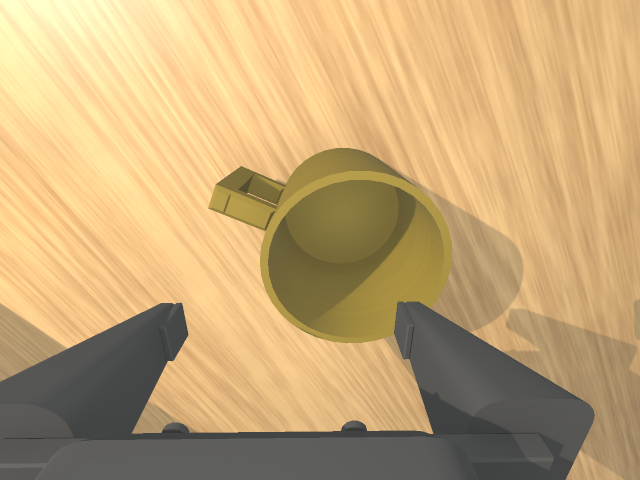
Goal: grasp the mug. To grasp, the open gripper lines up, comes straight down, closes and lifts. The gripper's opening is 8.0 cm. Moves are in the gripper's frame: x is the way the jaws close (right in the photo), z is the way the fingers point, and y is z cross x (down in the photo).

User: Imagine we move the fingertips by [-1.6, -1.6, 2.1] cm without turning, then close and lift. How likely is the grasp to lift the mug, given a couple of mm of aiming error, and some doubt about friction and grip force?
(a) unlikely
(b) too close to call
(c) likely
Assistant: b
